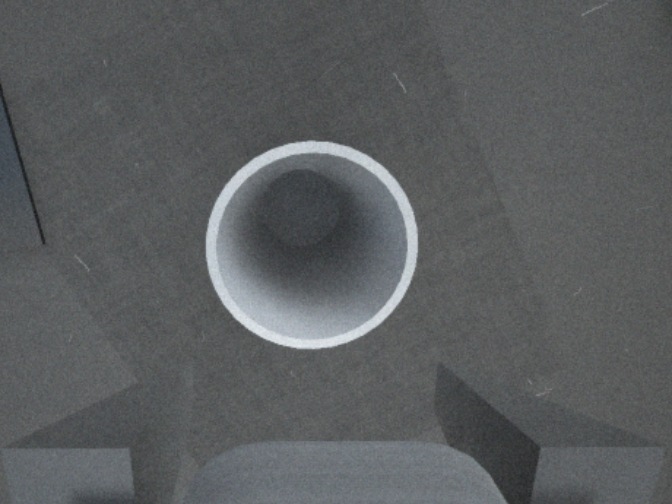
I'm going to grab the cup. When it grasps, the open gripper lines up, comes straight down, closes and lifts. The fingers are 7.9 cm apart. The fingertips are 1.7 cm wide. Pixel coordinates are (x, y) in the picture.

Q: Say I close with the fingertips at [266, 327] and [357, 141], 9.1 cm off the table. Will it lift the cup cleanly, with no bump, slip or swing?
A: Yes
